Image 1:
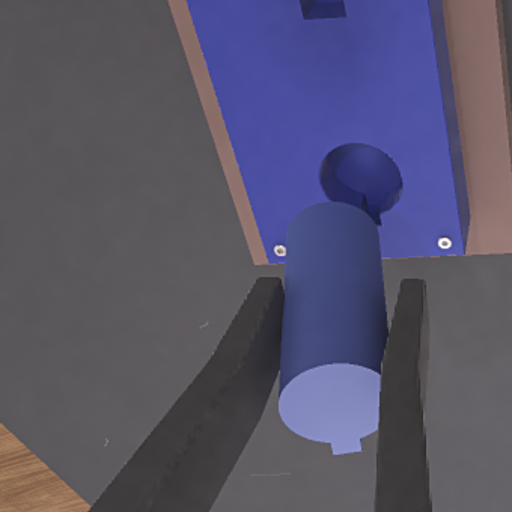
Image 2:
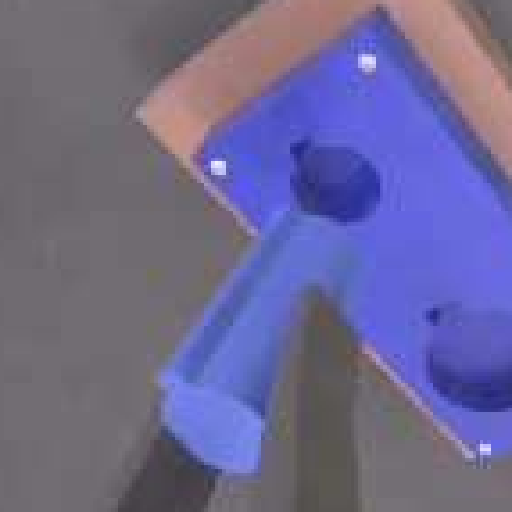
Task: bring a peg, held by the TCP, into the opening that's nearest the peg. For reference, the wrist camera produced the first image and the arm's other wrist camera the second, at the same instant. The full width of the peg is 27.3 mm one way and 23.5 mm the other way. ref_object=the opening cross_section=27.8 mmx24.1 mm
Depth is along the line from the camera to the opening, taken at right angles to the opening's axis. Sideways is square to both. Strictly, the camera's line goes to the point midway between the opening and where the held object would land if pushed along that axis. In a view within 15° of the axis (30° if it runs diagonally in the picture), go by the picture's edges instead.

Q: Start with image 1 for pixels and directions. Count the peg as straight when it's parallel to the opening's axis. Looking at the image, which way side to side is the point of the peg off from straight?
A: Left

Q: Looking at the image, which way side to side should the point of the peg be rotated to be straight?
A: Right

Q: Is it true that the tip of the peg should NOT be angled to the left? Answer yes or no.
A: yes

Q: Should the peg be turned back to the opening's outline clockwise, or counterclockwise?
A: counterclockwise

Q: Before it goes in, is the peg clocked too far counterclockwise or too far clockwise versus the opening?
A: clockwise

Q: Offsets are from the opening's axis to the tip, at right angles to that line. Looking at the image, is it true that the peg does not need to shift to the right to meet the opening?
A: No

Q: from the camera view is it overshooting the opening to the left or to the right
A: to the left

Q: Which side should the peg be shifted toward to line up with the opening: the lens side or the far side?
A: the far side

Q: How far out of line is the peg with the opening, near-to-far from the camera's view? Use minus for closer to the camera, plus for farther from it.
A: -0.9 mm
